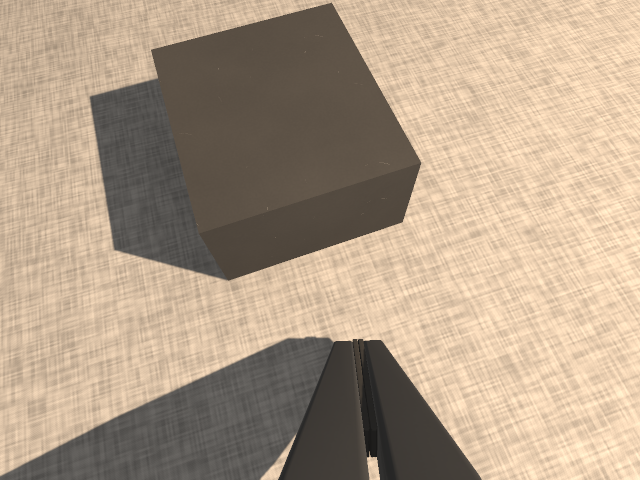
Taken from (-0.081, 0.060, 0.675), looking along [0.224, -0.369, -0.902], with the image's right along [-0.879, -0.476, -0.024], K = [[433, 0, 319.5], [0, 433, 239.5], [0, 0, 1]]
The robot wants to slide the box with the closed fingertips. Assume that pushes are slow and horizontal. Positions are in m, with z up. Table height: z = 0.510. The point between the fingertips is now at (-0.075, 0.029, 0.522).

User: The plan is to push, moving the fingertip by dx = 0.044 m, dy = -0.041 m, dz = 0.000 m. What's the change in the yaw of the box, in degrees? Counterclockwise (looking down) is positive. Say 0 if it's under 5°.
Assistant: 0

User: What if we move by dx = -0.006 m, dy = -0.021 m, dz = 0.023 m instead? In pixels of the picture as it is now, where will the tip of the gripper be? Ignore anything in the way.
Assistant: (410, 285)

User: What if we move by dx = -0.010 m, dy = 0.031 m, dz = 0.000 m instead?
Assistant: (342, 454)

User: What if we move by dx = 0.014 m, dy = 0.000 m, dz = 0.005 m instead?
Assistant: (321, 327)

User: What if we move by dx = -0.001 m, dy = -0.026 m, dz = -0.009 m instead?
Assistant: (388, 296)

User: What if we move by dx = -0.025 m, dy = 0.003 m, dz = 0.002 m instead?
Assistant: (424, 393)

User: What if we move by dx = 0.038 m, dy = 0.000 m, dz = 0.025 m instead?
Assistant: (254, 277)
